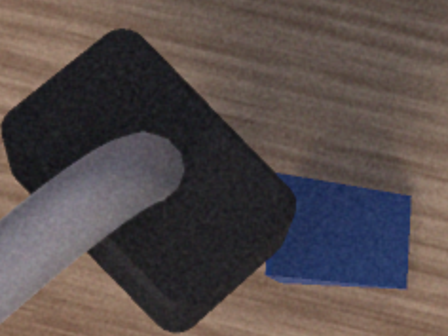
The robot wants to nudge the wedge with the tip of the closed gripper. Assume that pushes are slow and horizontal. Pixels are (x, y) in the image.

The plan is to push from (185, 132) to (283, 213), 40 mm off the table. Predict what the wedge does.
It slides along with almost no turn.
